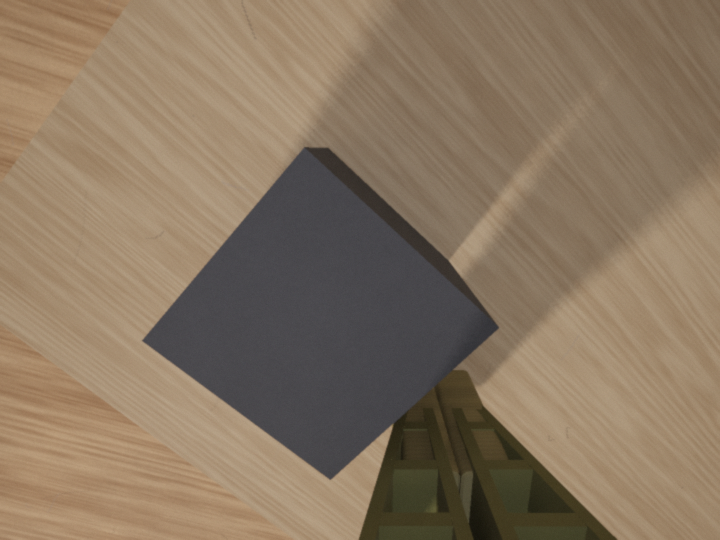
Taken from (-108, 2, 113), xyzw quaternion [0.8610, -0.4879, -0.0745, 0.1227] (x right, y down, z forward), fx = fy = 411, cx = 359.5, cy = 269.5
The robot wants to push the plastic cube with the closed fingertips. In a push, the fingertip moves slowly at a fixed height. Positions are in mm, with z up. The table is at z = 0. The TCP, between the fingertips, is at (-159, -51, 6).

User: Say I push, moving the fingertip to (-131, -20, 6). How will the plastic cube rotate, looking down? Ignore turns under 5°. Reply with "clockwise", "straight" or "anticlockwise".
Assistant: anticlockwise

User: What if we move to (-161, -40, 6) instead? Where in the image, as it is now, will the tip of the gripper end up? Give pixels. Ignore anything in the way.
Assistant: (392, 385)
